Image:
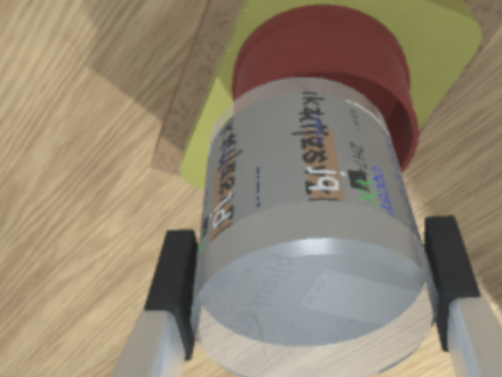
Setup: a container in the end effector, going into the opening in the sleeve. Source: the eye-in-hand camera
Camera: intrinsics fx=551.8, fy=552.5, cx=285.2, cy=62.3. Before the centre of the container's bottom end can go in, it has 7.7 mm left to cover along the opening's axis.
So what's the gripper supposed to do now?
Swing the container's tail end 3 deg left, pivoting on its leading end. Move the container 8.0 mm right and 6.0 mm to the far side. Then guide it straight in.

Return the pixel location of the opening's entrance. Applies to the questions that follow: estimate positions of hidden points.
(324, 142)

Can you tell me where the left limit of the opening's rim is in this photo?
(237, 146)

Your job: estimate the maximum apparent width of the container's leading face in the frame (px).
165

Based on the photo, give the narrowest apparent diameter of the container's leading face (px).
124

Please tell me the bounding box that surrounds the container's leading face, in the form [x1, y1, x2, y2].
[216, 79, 380, 204]

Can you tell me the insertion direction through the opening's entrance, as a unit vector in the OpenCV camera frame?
[0.01, -0.58, 0.82]

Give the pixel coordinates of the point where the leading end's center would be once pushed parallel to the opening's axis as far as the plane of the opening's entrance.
(298, 129)
